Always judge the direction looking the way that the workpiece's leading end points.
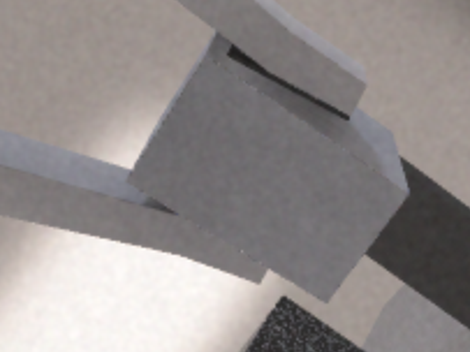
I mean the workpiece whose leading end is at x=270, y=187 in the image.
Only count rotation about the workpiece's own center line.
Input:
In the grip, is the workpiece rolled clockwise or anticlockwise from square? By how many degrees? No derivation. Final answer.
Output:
anticlockwise, 6.7°
